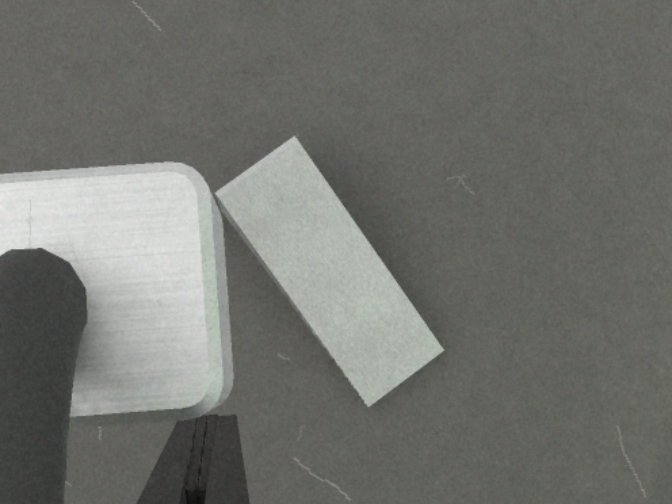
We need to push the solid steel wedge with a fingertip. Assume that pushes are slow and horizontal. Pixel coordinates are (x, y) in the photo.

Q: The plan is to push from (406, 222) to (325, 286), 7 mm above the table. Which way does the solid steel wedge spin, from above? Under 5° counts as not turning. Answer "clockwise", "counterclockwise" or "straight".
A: clockwise

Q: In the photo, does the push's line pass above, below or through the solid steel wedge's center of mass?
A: Below it

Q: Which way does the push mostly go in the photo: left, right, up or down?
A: left
